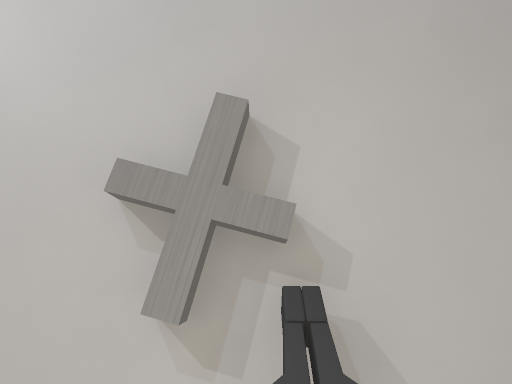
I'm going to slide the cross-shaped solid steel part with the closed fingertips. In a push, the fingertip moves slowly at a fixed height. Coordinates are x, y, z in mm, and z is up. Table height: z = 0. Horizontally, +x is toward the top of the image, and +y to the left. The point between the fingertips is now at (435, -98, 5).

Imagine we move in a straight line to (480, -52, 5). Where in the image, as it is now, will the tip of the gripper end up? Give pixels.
(189, 190)

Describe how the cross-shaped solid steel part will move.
It slides along with almost no turn.
